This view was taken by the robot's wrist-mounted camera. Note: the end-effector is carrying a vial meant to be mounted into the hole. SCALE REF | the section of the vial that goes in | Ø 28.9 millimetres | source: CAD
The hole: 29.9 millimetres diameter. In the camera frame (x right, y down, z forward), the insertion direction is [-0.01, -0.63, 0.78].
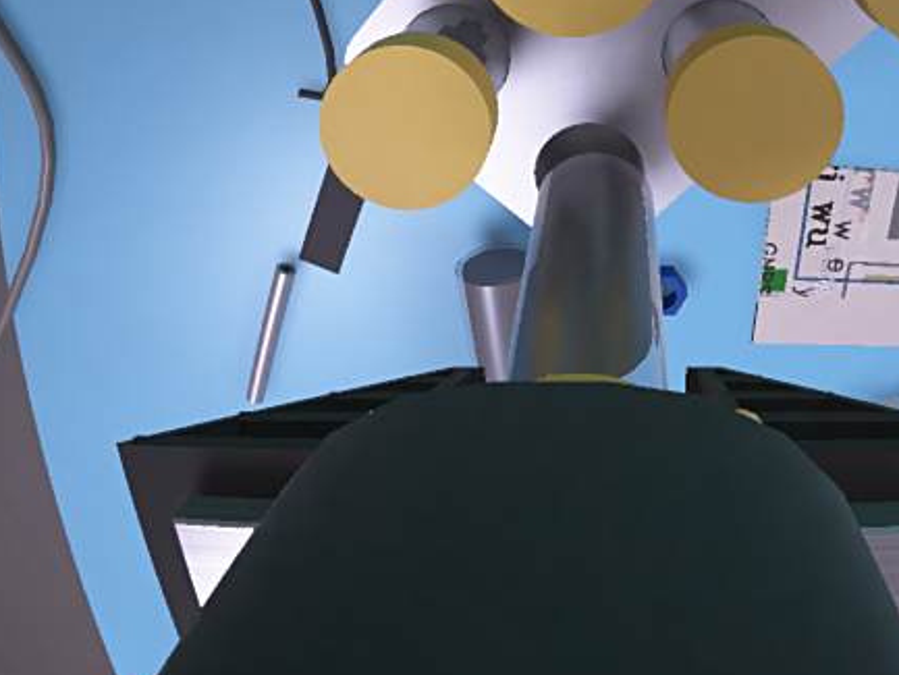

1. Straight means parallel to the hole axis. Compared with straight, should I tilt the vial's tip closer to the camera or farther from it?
Farther from the camera.
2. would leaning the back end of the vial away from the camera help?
no
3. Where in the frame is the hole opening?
x=589, y=174
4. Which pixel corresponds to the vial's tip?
x=595, y=204
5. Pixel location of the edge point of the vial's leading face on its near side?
x=597, y=156
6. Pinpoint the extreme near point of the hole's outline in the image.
x=591, y=122
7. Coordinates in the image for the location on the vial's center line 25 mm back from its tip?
x=592, y=255
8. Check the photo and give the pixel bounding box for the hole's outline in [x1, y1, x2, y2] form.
[534, 123, 644, 223]
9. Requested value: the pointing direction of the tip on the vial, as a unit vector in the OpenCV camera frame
[0.00, -0.66, 0.75]
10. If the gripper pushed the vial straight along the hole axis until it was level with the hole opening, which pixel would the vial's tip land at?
x=596, y=174
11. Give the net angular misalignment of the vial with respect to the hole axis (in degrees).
3°
